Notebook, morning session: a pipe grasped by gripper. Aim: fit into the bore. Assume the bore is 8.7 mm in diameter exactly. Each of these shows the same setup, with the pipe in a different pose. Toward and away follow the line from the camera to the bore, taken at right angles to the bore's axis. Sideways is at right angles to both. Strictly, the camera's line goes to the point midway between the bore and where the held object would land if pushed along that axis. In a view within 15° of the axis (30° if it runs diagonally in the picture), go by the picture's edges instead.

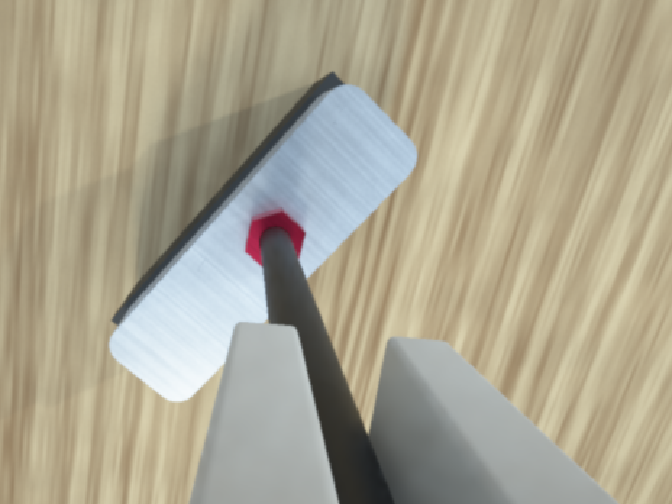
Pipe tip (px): (275, 243)
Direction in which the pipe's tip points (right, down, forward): [0.00, -0.30, 0.95]

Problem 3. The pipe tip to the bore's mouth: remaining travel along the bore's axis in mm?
Can't tell exactly when looking along the axis: probably 0 to 3 mm. A look from the side would settle it.

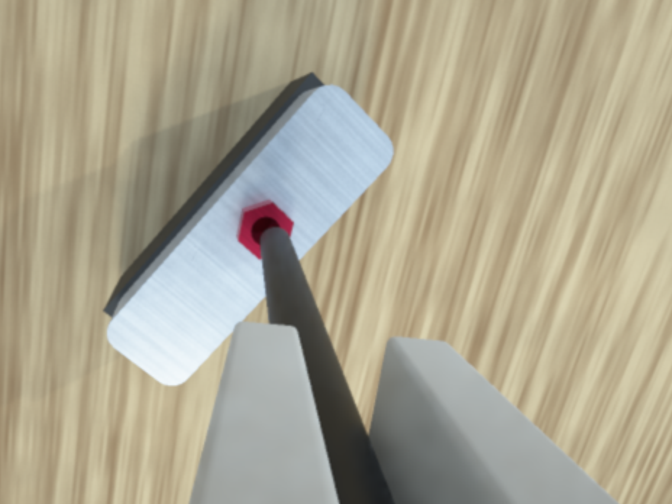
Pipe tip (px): (275, 243)
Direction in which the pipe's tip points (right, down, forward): [0.00, -0.30, 0.95]

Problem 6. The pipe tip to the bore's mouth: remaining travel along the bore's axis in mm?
Can't tell exactly when looking along the axis: probably 0 to 15 mm. A look from the side would settle it.

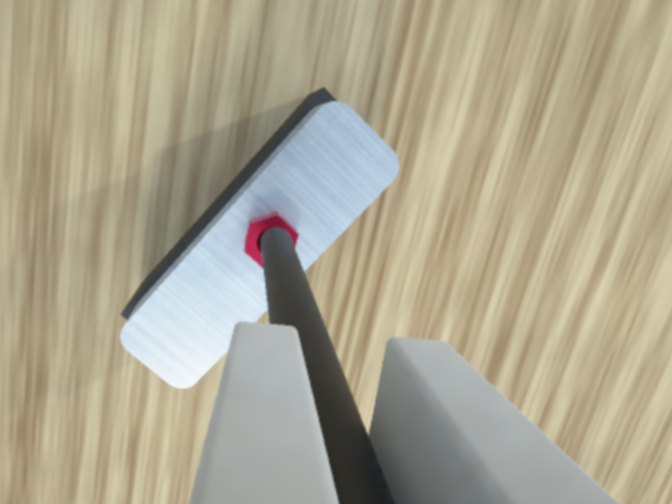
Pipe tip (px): (276, 243)
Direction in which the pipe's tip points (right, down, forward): [0.00, -0.30, 0.95]

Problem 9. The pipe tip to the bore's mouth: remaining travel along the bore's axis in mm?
Can't tell exactly when looking along the axis: probably 2 to 19 mm. A look from the side would settle it.

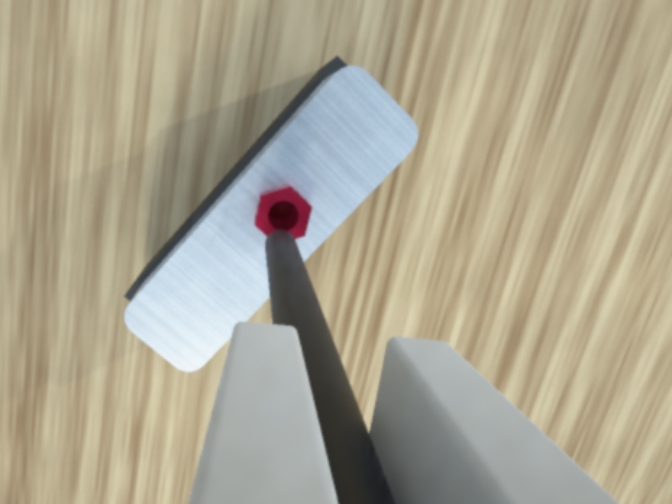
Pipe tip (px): (280, 245)
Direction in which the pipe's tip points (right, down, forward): [0.01, -0.30, 0.96]

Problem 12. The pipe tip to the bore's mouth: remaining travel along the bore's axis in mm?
Can't tell exactly when looking along the axis: probably 0 to 13 mm. A look from the side would settle it.

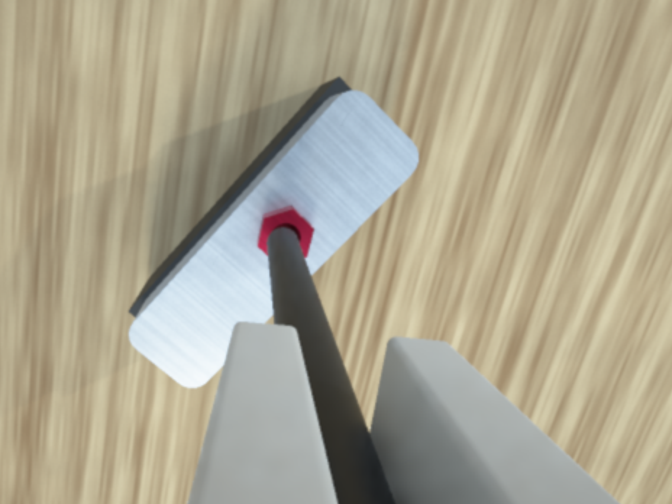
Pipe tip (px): (282, 243)
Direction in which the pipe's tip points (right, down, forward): [0.02, -0.30, 0.95]

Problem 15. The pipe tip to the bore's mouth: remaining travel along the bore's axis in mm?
Can't tell exactly when looking along the axis: probably 0 to 14 mm. A look from the side would settle it.

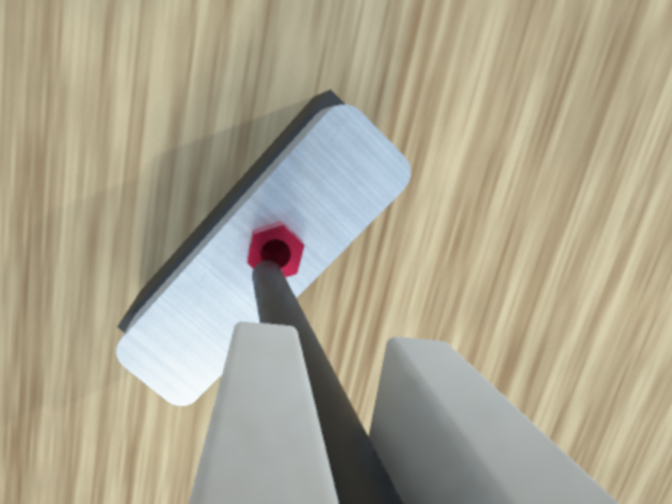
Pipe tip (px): (267, 275)
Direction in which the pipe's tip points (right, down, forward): [-0.02, -0.21, 0.98]

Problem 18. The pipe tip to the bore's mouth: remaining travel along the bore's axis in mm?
Can't tell exactly when looking along the axis: probably 0 to 10 mm. A look from the side would settle it.

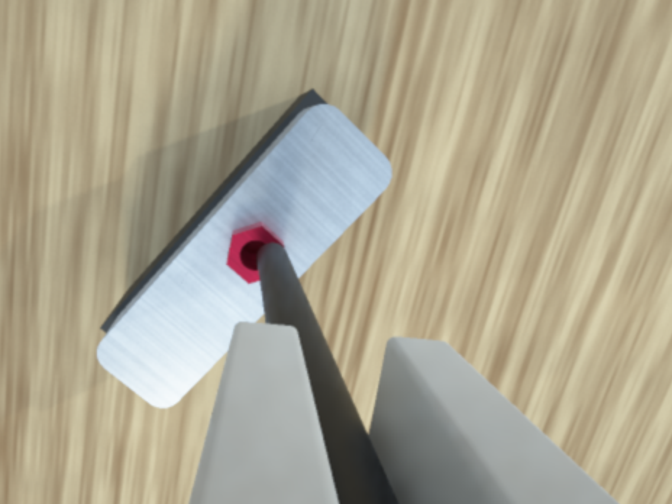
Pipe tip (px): (272, 258)
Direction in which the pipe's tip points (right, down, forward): [-0.01, -0.26, 0.97]

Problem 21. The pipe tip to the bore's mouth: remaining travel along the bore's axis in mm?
Can't tell exactly when looking along the axis: probably 0 to 8 mm. A look from the side would settle it.

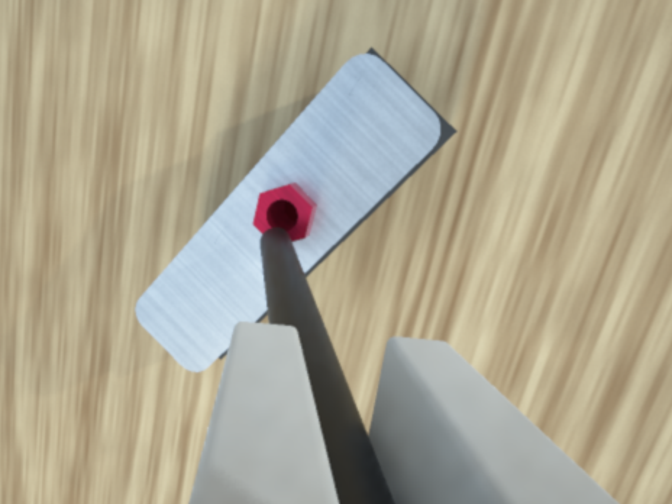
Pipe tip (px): (275, 243)
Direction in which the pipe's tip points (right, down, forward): [0.00, -0.30, 0.95]

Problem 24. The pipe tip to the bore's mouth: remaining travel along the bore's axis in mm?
Can't tell exactly when looking along the axis: probably 0 to 4 mm. A look from the side would settle it.
